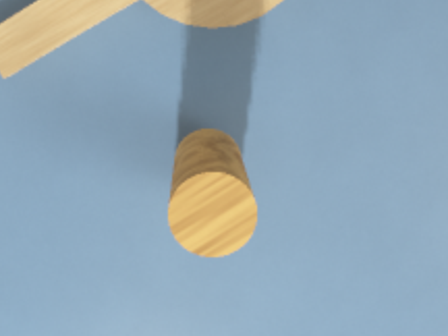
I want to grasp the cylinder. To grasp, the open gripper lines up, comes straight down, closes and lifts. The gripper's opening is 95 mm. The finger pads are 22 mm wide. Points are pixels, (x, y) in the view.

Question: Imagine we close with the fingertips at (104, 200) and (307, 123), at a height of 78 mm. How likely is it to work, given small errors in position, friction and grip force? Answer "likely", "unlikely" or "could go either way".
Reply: could go either way
